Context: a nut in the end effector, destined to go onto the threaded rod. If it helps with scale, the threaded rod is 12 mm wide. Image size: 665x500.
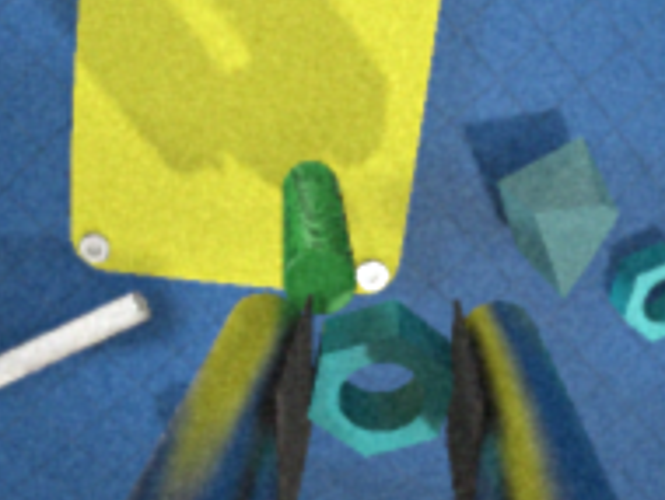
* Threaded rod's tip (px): [320, 283]
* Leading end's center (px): [379, 359]
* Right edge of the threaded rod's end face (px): [357, 277]
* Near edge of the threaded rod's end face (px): [314, 249]
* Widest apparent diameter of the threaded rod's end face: 75 px
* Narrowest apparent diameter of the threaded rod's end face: 66 px
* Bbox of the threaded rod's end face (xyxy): [282, 249, 357, 316]
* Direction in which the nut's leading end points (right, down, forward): [-0.03, -0.29, 0.96]
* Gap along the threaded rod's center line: 7 mm
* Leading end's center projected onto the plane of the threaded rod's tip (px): [375, 337]
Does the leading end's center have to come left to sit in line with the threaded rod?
Yes
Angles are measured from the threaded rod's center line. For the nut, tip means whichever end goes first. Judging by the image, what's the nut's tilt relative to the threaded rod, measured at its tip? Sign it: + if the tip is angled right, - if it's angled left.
5°
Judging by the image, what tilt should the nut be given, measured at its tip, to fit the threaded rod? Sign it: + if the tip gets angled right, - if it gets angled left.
-5°
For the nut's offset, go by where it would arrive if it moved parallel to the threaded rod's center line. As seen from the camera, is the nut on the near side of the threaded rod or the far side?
far
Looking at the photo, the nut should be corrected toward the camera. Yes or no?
Yes
